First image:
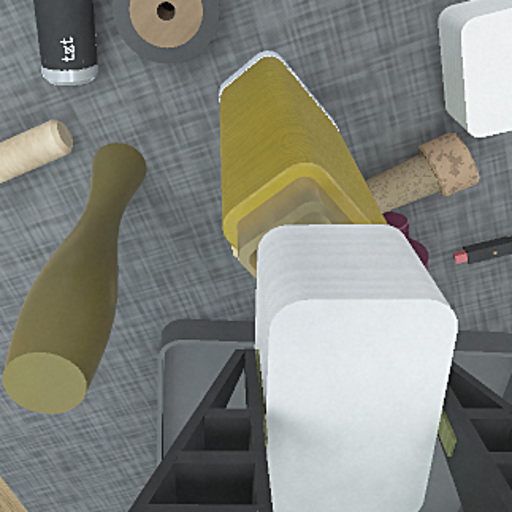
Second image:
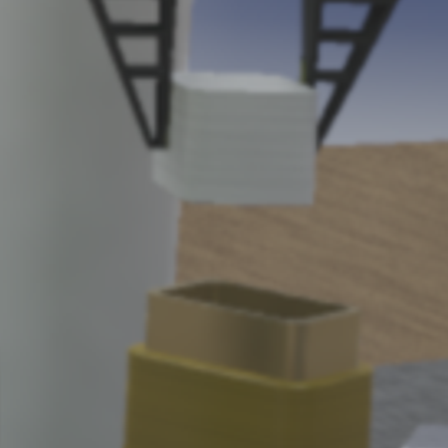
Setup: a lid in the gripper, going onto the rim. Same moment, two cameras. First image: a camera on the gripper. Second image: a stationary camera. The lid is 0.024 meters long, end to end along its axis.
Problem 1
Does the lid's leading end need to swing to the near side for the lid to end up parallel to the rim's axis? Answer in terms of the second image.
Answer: no
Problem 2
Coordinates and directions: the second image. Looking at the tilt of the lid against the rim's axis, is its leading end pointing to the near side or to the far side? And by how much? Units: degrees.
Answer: near side, 3.6°
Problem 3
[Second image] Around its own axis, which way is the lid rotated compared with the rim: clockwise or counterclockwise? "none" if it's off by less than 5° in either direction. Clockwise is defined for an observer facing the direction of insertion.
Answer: clockwise
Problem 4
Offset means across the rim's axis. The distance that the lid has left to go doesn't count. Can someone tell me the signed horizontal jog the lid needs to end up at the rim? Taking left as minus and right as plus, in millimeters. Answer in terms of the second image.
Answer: +6.2 mm
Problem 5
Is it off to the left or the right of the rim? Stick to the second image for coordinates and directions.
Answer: left
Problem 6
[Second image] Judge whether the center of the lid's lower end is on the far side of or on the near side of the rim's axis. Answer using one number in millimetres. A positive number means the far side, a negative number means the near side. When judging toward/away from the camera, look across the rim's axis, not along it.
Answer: 4.8
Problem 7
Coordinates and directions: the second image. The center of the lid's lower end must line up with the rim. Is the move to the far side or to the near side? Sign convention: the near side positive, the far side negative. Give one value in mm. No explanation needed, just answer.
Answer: 4.8
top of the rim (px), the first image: (328, 284)
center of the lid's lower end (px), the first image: (325, 329)
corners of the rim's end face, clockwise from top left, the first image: (231, 254), (315, 195), (420, 313), (340, 361)
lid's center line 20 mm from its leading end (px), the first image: (347, 404)
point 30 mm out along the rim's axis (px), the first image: (356, 379)
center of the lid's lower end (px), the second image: (231, 192)
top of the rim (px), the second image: (254, 300)
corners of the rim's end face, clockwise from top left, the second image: (139, 291), (210, 277), (368, 309), (300, 324)
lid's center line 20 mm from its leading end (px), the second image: (235, 100)
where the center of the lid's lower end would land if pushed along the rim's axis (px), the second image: (225, 294)
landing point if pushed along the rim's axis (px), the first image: (308, 264)
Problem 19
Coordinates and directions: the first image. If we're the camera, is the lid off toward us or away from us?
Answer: toward us
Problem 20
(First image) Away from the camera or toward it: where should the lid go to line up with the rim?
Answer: Away from it
